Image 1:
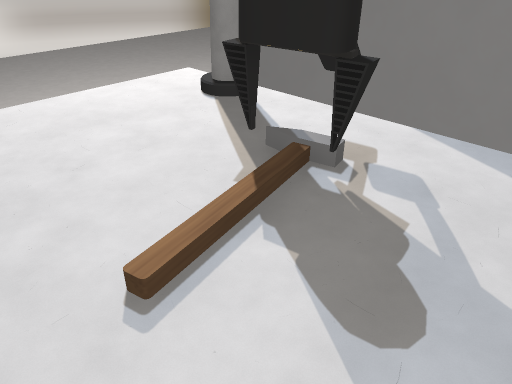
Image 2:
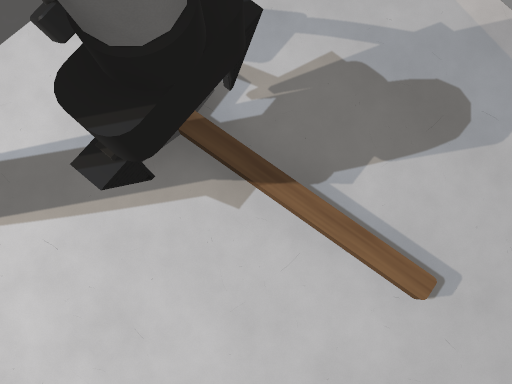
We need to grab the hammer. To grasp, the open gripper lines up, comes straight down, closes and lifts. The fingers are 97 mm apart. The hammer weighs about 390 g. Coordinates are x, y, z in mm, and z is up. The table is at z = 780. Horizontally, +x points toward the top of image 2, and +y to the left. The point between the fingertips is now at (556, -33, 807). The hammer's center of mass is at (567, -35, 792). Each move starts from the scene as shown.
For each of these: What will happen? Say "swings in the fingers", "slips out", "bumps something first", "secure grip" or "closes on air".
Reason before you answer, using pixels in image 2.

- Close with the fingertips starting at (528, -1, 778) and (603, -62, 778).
Open fingertips: (158, 170) and (227, 91)
Their height above the table: -2 mm
Way in: a finger hits the table at (154, 168).
Answer: bumps something first

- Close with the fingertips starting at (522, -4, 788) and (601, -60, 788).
Open fingertips: (159, 174) and (224, 89)
Their height above the table: 8 mm
Way in: clear.
The fingers overlap it by 10 mm from their tips.
Width at the pads: 21 mm
Once gripped, the pads press on it head-on.
Weight: about 390 g
Center of mass: (195, 123), 2 mm horizontally from the middle of where it's gripped
The pads can hold that.
Answer: secure grip

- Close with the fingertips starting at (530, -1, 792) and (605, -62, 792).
Open fingertips: (155, 164) and (226, 83)
Their height above the table: 12 mm
Way in: clear.
The fingers overlap it by 6 mm from their tips.
Width at the pads: 21 mm
Once gripped, the pads press on it head-on.
Weight: about 390 g
Center of mass: (195, 123), 3 mm horizontally from the middle of where it's gripped
The pads can hold that.
Answer: secure grip

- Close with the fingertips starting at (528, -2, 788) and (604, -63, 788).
Open fingertips: (156, 167) and (227, 86)
Their height above the table: 8 mm
Way in: clear.
The fingers overlap it by 10 mm from their tips.
Width at the pads: 21 mm
Once gripped, the pads press on it head-on.
Weight: about 390 g
Center of mass: (195, 123), 2 mm horizontally from the middle of where it's gripped
The pads can hold that.
Answer: secure grip

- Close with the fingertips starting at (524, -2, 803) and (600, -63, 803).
Open fingertips: (153, 167) and (226, 83)
Their height above the table: 23 mm
Way in: clear.
Between the pads: nothing. They close 5 mm short of it.
Answer: closes on air

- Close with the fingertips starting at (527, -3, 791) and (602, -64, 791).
Open fingertips: (157, 168) and (229, 87)
Their height above the table: 11 mm
Way in: clear.
The fingers overlap it by 7 mm from their tips.
Width at the pads: 21 mm
Once gripped, the pads press on it head-on.
Weight: about 390 g
Center of mass: (195, 123), 3 mm horizontally from the middle of where it's gripped
The pads can hold that.
Answer: secure grip

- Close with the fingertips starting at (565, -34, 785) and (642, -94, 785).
Open fingertips: (195, 128) and (262, 49)
Their height above the table: 5 mm
Way in: a finger hits the hammer at (190, 121).
Answer: bumps something first

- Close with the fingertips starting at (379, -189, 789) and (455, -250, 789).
Open fingertips: (379, 345) and (447, 252)
Their height above the table: 9 mm
Way in: clear.
The fingers overlap it by 9 mm from their tips.
Width at the pads: 21 mm
Once gripped, the pads press on it head-on.
Weight: about 390 g
Center of mass: (195, 123), 238 mm horizontally from the middle of where it's gripped
That's more twist than the pads can resist.
Answer: swings in the fingers
